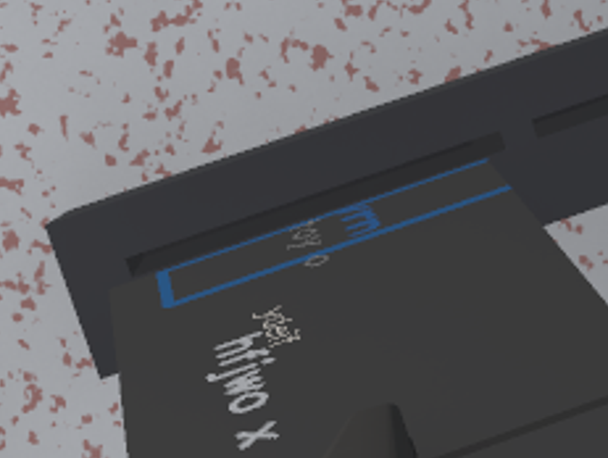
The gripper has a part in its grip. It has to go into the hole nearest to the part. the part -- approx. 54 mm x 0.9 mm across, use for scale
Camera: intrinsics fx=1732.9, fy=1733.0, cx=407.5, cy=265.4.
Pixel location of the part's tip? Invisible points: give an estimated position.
(300, 225)
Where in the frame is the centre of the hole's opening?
(317, 203)
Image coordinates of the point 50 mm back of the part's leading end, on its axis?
(365, 375)
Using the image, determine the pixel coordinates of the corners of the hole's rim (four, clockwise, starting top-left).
(125, 258), (499, 130), (506, 149), (131, 277)
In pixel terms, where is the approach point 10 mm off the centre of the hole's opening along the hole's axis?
(320, 207)
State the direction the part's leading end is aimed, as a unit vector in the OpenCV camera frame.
[-0.20, -0.35, 0.92]
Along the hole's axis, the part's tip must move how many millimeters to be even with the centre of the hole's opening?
Unclear from nearly end-on: about 0 to 20 mm. A look from the side would settle it.
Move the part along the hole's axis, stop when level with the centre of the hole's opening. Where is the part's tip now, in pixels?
(297, 220)
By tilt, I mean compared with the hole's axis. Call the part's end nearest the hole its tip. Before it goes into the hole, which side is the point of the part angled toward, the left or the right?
It's angled toward the left.
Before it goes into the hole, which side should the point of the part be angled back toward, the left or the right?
It should be angled back toward the right.
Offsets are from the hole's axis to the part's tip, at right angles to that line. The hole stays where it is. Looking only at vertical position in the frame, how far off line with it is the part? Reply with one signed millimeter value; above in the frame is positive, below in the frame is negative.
-2 mm
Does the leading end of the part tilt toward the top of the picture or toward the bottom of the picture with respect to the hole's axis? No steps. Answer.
up
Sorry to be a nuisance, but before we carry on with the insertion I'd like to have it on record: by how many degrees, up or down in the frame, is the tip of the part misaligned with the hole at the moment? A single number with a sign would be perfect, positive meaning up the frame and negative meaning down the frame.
+15°
